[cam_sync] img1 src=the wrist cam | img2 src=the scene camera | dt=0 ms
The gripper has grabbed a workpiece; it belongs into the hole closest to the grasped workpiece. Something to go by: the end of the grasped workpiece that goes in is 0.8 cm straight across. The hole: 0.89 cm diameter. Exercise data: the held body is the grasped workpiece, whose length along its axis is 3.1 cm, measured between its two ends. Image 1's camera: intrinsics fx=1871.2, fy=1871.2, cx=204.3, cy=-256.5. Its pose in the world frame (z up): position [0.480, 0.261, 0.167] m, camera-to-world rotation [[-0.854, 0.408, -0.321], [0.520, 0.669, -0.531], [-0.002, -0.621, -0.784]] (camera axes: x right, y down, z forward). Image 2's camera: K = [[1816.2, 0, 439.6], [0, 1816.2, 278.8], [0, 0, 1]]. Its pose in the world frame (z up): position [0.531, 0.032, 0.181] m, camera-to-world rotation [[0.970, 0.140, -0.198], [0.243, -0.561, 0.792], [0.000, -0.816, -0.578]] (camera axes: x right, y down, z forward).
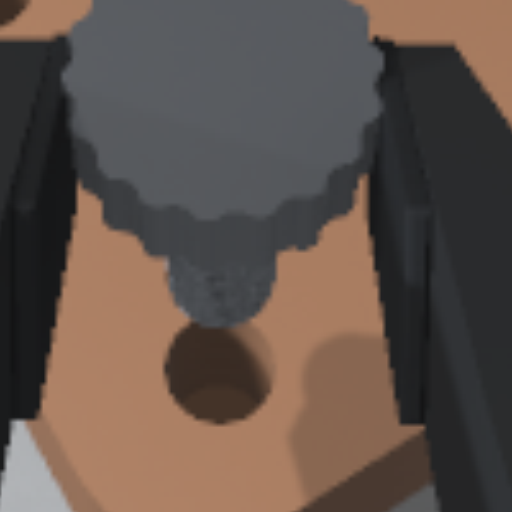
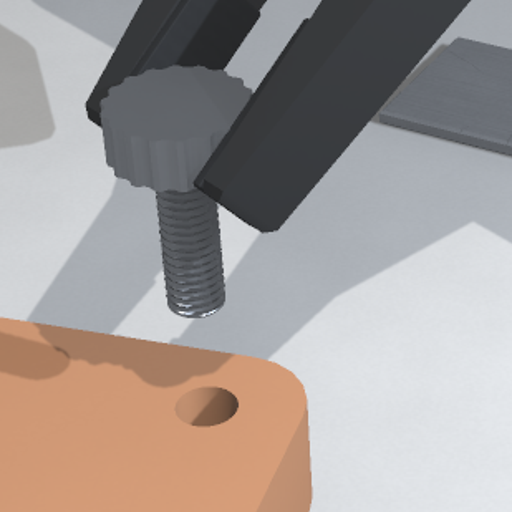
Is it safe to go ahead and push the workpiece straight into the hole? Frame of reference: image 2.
Yes. It's lined up and straight, so push it straight in.
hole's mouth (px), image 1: (220,368)
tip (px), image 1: (220,277)
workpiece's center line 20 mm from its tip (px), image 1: (222,152)
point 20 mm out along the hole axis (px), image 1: (221,267)
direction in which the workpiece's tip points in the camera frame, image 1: [0.00, 0.62, 0.78]
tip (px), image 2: (196,302)
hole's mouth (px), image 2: (206,406)
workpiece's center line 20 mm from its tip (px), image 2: (184,176)
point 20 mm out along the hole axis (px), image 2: (195,290)
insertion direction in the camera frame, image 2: [0.00, 0.82, 0.58]
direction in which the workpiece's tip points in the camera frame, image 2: [0.00, 0.81, 0.58]
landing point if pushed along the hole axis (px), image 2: (206,406)
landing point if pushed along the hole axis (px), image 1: (219,367)
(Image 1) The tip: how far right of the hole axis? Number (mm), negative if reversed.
0.0
